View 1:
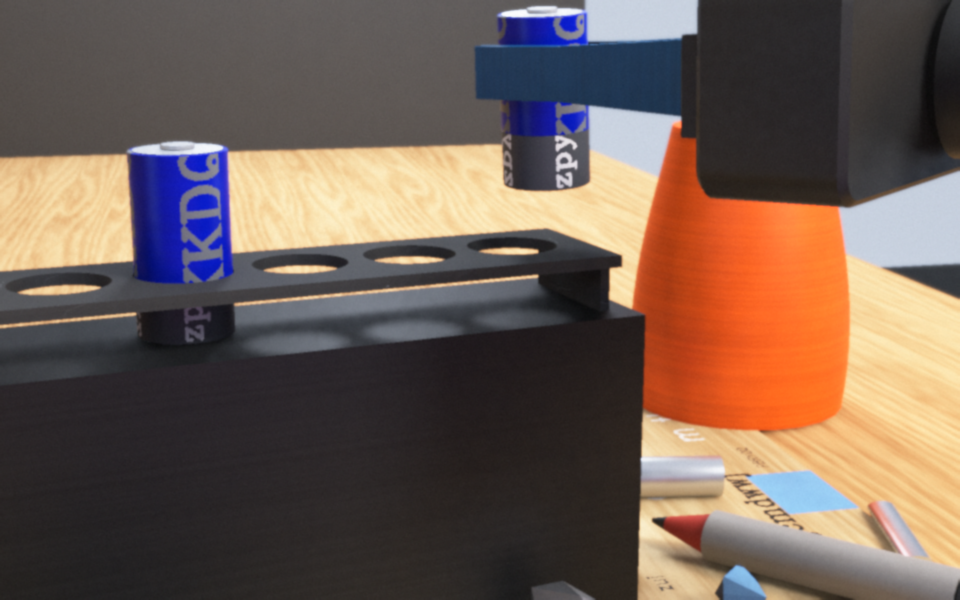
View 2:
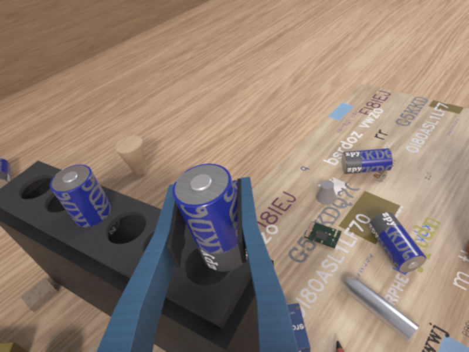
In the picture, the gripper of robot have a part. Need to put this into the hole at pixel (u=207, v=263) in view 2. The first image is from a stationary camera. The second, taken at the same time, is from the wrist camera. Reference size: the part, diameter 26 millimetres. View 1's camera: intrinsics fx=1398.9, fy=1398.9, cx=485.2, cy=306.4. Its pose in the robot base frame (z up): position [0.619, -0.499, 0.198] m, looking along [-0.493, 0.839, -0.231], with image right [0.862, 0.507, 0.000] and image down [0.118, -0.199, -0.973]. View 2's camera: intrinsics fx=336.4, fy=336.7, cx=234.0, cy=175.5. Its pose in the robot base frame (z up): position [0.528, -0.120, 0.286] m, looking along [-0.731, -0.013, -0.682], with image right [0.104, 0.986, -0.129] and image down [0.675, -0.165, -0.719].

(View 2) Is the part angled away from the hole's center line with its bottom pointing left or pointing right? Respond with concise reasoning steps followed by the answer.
Bottom at (226,249)
50 mm back along its center line: (201,183)
If it were straight, that would be at (209,182)
The difference has a component of 8.1 px left
At about 2.36 px/mm, that's 8.1 / 2.36 = 3.4 mm
Its top leans asin(3.4 / 50) = 4° that way, so its bottom points right
So: right
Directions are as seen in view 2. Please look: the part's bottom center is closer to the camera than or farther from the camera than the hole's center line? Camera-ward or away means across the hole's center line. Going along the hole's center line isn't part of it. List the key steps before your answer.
View 2: bottom at (226,249), hole at (207,263)
View 1: bottom at (546,183), hole at (511,245)
Let g be the gap along the axis, d the offset away from view 2's camera, and s the offset to the right in view 2
s ≈ 12.1 mm
In view 2 it looks 3.4 mm out along the axis: 0.56 g + 0.83 d - 0.05 s = 3.4
In view 1 it looks 18.6 mm out along the axis: 0.98 g + 0.06 d + 0.18 s = 18.6
Solving: g = 17.2 mm, d = -6.8 mm
So: closer
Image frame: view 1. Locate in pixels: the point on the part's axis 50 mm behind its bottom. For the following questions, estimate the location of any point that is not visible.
(542,12)
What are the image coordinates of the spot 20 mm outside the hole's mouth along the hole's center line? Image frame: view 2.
(200,243)
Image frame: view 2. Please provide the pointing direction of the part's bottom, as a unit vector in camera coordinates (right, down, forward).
[0.20, 0.71, 0.68]
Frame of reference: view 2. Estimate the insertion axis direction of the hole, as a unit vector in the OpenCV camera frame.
[0.13, 0.72, 0.68]
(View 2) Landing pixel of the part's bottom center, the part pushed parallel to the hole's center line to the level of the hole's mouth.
(231,267)
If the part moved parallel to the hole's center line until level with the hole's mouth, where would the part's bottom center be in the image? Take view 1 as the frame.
(546,239)
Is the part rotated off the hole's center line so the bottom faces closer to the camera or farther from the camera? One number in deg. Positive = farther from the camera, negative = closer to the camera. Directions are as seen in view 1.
3
